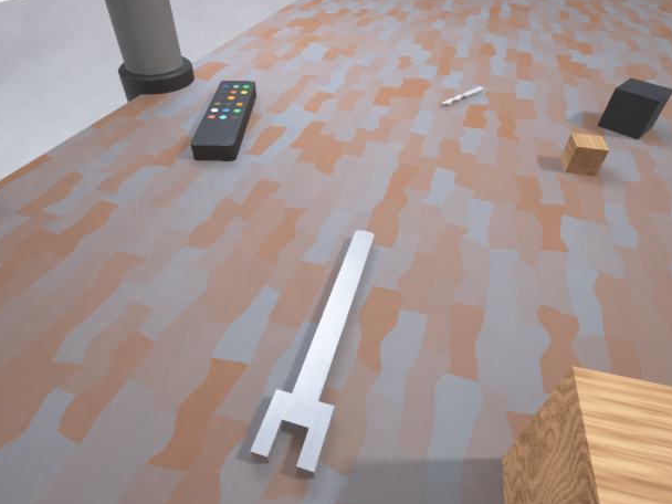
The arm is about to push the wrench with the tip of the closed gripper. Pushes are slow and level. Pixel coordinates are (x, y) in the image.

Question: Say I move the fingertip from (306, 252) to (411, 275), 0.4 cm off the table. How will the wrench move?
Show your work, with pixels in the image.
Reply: In the image, it goes mostly right.
The center of mass is at (329, 333).
The push's line passes above the center of mass.
Pushing right, above the center of mass, turns it clockwise.
Answer: It slides, and turns clockwise by about 25° (seen from above).
